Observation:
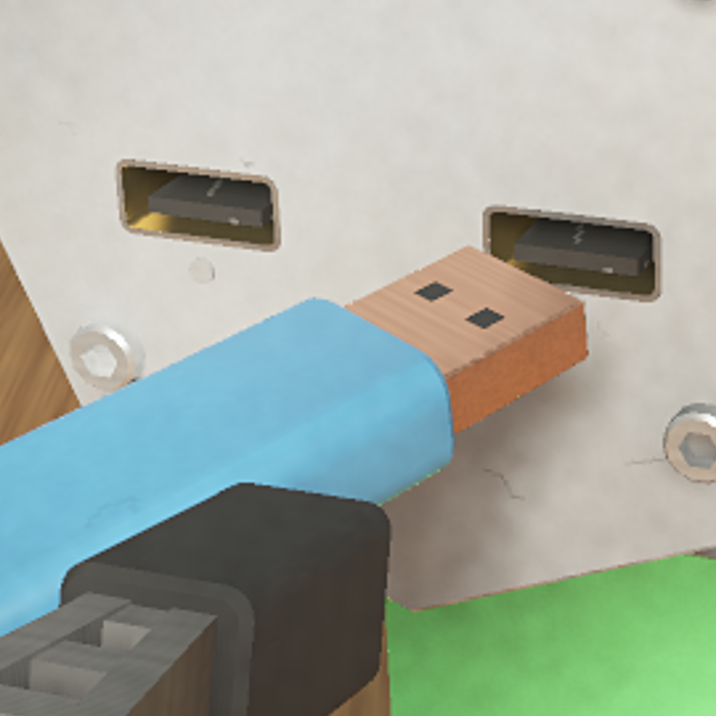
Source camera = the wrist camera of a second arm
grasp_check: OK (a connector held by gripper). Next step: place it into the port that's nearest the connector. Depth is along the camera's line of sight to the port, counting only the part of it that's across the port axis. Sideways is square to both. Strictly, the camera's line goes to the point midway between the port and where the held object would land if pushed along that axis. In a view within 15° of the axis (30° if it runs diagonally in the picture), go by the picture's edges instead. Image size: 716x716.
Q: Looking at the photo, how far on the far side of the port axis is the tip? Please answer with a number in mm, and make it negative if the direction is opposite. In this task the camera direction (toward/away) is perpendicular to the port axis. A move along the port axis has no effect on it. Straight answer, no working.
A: -0.9

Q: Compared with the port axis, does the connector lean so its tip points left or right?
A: Right

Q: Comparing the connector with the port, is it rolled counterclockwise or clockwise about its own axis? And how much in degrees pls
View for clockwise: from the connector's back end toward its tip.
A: 0.0 degrees

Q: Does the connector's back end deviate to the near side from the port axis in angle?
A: No
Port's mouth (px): x=571, y=253
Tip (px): x=529, y=299
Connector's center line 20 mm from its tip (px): x=272, y=435
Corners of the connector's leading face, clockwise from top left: x=469, y=242, x=586, y=299, x=591, y=358, x=475, y=299
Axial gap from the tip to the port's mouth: 8.9 mm
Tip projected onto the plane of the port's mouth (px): x=578, y=244
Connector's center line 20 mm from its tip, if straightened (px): x=391, y=453
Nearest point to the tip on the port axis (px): x=522, y=308
